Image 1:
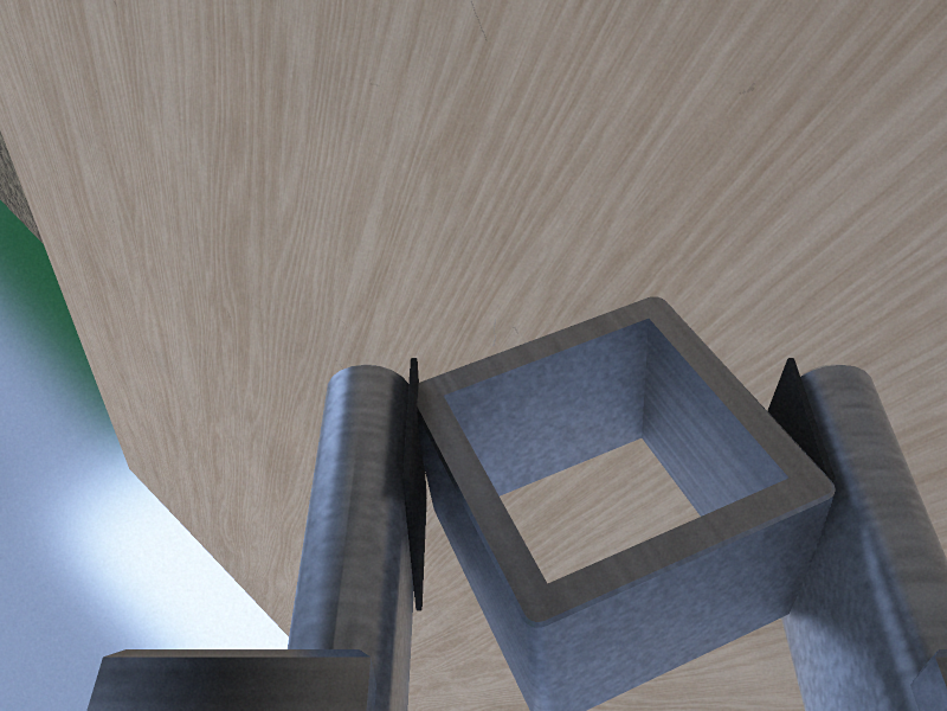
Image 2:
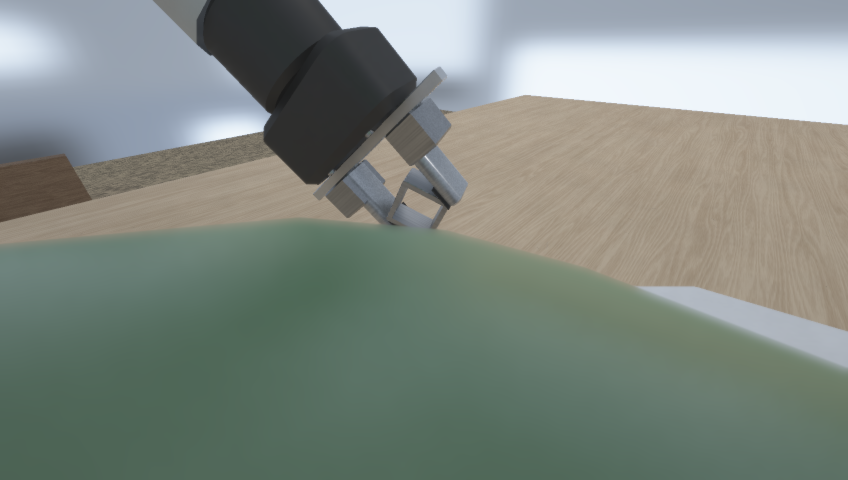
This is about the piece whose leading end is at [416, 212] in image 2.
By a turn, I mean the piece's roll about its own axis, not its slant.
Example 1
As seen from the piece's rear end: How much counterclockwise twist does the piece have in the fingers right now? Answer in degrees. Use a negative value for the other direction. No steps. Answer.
-23
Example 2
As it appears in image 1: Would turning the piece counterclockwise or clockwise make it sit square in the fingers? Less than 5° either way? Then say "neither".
clockwise
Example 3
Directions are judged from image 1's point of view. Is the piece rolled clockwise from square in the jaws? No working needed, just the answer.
no
